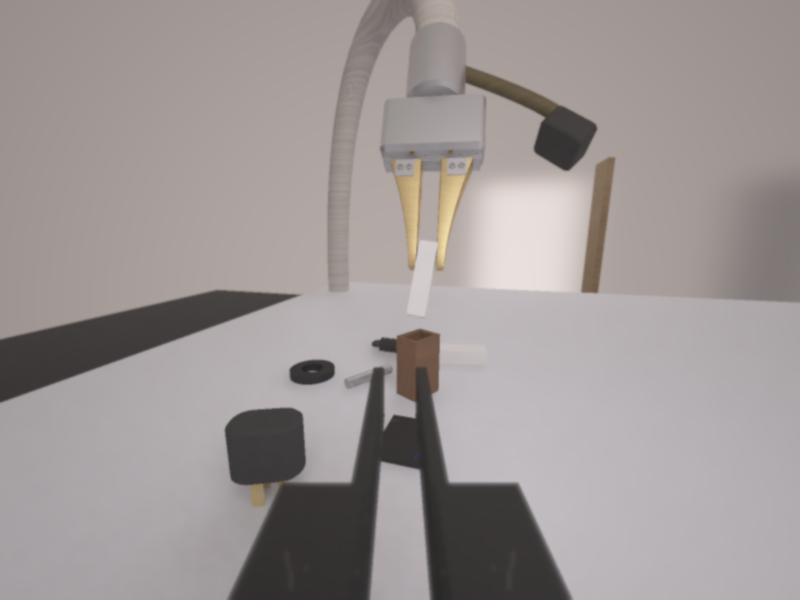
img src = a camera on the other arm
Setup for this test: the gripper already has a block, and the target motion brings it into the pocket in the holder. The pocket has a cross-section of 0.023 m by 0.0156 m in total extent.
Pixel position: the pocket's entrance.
(418, 335)
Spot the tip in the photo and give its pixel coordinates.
(416, 316)
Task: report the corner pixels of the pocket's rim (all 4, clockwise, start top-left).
(402, 336), (420, 330), (434, 334), (416, 340)
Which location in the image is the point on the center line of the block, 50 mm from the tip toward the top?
(426, 259)
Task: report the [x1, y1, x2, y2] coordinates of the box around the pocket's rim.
[402, 330, 434, 340]
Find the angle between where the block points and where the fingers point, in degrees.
13°
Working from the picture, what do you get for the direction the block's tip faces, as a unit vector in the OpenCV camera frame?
[-0.18, 0.98, -0.06]
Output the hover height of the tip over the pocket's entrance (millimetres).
15.8 mm
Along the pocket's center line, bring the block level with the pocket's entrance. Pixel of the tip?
(416, 334)
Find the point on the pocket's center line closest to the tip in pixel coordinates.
(418, 317)
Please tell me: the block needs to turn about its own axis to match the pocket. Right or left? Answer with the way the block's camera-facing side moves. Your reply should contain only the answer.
Left
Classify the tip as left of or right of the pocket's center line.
Left
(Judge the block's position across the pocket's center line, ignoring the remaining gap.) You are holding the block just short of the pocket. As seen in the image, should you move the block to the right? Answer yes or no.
Yes
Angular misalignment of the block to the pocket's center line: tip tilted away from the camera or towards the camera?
Towards
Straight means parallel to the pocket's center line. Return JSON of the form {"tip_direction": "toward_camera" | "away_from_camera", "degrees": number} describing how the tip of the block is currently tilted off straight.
{"tip_direction": "toward_camera", "degrees": 16}
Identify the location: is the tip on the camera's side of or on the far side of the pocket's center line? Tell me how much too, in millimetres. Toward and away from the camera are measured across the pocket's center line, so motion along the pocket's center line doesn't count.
Can't tell exactly from this view: probably between 5.0 mm to the camera's side and 7.0 mm to the far side. I'd look again from closer, or from another side.
